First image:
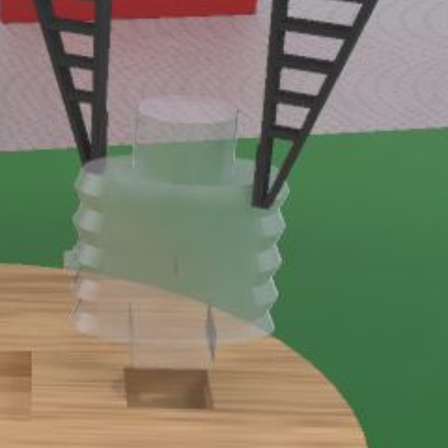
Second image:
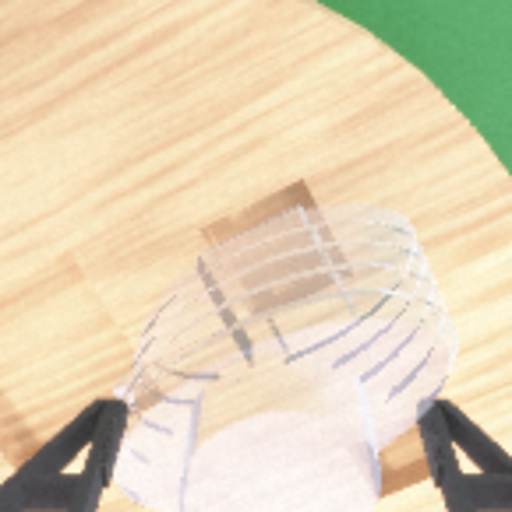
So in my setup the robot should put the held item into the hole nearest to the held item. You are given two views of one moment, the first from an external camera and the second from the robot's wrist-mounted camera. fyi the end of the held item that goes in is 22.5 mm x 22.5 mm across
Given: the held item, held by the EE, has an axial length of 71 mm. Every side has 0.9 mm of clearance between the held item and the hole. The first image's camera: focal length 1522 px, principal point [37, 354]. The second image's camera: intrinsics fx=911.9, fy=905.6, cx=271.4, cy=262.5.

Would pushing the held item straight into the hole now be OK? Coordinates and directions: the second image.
Yes. It's lined up and straight, so push it straight in.

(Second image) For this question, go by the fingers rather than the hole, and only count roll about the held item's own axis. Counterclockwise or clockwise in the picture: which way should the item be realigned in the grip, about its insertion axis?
clockwise

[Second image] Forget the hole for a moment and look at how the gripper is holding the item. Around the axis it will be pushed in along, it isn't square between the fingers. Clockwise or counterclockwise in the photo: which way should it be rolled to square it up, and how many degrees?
clockwise, 27 degrees
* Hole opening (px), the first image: [167, 387]
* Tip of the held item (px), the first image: [169, 351]
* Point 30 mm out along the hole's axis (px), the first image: [174, 292]
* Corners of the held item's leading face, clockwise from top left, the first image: [129, 333], [203, 335], [211, 370], [133, 368]
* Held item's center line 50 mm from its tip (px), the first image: [181, 184]
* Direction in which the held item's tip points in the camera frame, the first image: [-0.03, 0.89, 0.46]
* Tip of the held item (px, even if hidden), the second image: [276, 274]
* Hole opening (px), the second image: [277, 252]
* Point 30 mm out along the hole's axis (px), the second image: [278, 313]
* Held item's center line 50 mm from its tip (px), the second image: [278, 405]
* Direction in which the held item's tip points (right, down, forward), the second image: [0.00, -0.38, 0.92]
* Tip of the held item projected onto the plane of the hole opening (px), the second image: [275, 252]
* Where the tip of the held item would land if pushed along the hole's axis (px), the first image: [166, 387]
